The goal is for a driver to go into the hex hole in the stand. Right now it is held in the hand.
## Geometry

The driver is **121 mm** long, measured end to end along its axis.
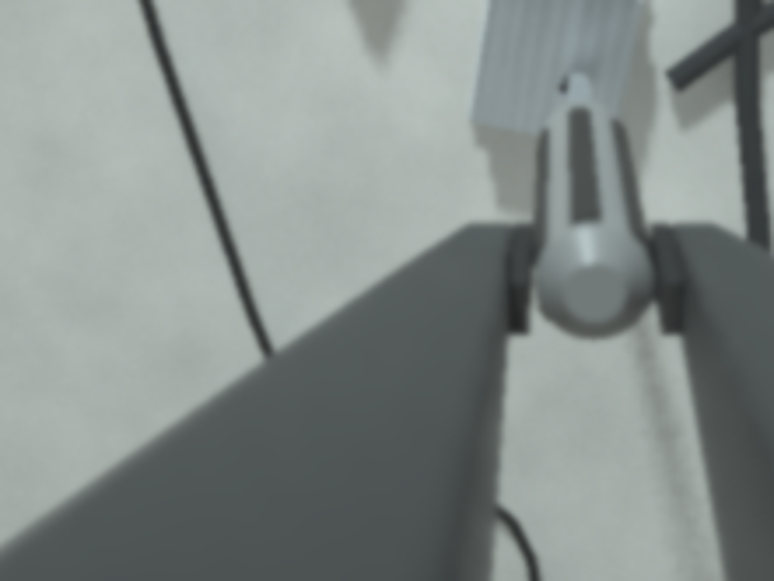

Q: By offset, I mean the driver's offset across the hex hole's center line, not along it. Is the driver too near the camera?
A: Yes
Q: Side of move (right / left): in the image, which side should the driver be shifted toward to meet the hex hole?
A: Left
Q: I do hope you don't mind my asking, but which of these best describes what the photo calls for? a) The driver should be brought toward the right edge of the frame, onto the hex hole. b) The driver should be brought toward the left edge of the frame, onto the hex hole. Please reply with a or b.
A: b
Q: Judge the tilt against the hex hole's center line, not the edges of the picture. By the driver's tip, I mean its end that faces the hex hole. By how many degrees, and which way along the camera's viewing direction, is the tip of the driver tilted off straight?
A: 6.8° away from the camera
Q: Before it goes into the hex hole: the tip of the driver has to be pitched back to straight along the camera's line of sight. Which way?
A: Toward the lens
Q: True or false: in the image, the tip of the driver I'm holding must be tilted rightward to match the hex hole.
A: True
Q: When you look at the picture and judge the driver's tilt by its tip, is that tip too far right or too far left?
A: The tip is too far left.
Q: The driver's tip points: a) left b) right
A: a
